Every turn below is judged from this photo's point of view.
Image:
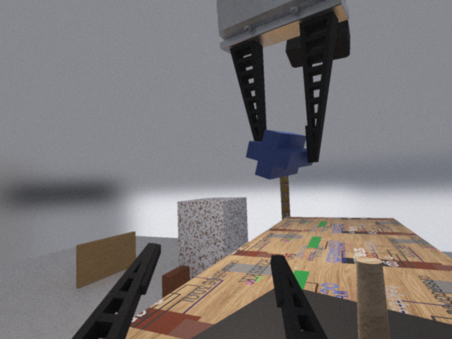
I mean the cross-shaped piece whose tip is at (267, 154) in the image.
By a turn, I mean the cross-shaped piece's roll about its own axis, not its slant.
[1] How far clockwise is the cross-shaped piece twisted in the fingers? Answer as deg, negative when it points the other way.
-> 19
